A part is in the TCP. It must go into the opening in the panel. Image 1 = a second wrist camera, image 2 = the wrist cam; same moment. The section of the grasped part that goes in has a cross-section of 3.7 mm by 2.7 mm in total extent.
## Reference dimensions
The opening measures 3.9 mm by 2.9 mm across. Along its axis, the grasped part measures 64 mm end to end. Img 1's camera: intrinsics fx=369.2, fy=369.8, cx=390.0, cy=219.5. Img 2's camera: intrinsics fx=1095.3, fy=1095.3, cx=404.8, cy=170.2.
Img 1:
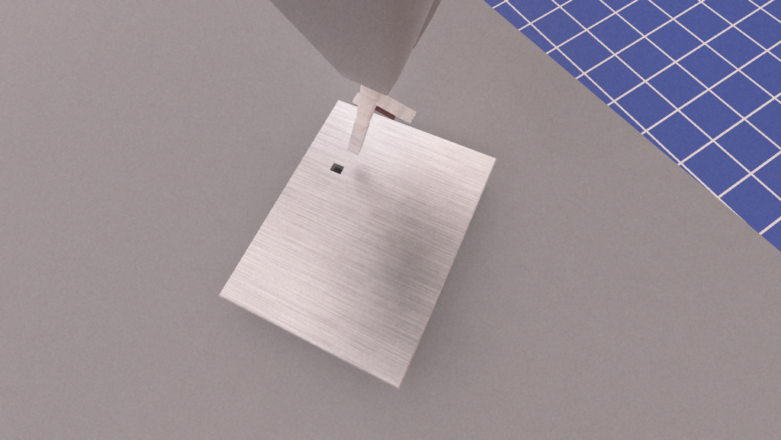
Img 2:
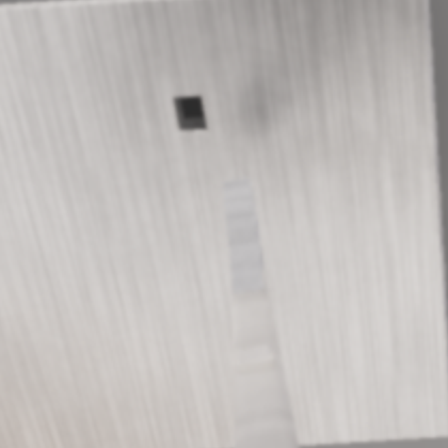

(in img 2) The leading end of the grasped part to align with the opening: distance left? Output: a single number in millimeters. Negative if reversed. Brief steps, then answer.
Leading end at [239, 191], opening at [190, 114]
Gap along the axis ≈ 7.3 mm
Pushed straight in, it lands at [247, 154]
Its miss has a component of 65.3 px right
Scale that way ≈ 10.03 px/mm
Offset = 65.3 / 10.03 = 6.5 mm
=> 6.5
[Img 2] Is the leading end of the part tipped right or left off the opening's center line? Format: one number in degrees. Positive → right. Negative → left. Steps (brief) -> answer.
Leading end at [239, 191]
20 mm back along its center line: [257, 360]
If it were straight, that would be at [211, 321]
The difference has a component of 57.0 px right
At about 12.19 px/mm, that's 57.0 / 12.19 = 4.7 mm
Its rear end leans asin(4.7 / 20) = 14° that way, so its leading end points left
=> -14
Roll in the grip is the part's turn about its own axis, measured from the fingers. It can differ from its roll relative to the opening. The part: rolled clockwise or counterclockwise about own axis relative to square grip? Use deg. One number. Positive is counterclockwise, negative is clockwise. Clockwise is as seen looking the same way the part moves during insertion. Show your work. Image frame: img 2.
Across its leading end, its midline runs from [225, 193] to [252, 189]
Square in the fingers, that would run from [225, 194] to [252, 189]
So it's rolled about 1° clockwise
=> -1
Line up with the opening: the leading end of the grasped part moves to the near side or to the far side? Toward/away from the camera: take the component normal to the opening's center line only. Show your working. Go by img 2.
Img 2: leading end at [239, 191], opening at [190, 114]
Img 1: leading end at [354, 149], opening at [337, 168]
Let g be the gap along the axis, d the offset away from img 2's camera, and s the offset to the right in img 2
s ≈ 6.5 mm
In img 2 it looks 5.7 mm out along the axis: 0.49 g + 0.87 d - 0.05 s = 5.7
In img 1 it looks 3.4 mm out along the axis: 0.5 g - 0.81 d + 0.31 s = 3.4
Solving: g = 7.3 mm, d = 2.8 mm
=> near side
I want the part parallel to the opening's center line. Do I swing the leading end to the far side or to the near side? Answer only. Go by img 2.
far side
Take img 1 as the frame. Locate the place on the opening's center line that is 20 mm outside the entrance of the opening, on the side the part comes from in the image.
[323, 134]
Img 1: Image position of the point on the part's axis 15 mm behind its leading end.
[362, 120]
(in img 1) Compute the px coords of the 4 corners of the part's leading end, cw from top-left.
[351, 143], [361, 149], [357, 155], [347, 149]
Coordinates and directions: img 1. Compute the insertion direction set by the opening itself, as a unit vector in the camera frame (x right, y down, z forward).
[0.05, 0.34, 0.94]
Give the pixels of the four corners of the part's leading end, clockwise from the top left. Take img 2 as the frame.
[222, 180], [250, 176], [255, 202], [228, 206]
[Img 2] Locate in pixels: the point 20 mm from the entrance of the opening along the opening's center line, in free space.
[154, 224]
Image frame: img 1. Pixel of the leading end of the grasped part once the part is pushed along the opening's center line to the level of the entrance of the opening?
[357, 161]
